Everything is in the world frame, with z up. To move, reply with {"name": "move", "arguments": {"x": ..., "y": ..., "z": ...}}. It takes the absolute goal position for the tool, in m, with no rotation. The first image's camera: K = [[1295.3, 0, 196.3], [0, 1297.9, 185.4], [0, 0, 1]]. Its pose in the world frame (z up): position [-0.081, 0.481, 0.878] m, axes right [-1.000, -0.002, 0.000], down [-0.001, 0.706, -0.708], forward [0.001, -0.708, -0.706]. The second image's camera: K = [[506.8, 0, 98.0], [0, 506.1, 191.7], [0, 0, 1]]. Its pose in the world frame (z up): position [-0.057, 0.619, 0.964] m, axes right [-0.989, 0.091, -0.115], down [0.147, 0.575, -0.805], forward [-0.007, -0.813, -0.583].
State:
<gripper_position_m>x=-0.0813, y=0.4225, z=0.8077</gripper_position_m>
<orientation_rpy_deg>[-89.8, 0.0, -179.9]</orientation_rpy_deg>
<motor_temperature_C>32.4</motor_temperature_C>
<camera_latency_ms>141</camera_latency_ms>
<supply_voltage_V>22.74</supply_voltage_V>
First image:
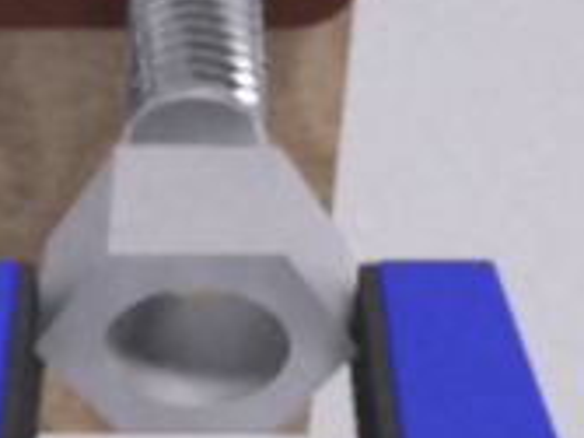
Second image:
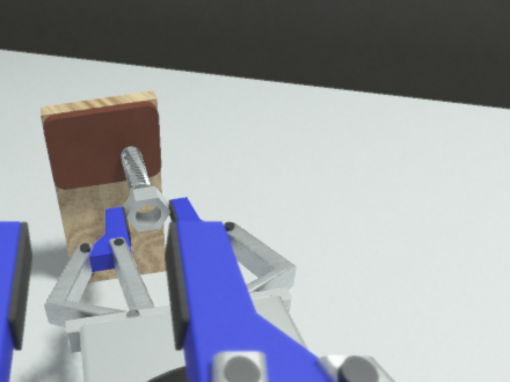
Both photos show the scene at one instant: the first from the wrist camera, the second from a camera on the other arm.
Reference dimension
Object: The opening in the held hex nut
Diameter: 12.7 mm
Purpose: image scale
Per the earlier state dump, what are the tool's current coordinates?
x=-0.0813, y=0.4225, z=0.8077

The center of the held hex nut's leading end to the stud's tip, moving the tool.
{"name": "move", "arguments": {"x": -0.0810, "y": 0.4113, "z": 0.8063}}

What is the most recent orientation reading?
[-89.8, 0.0, -179.9]
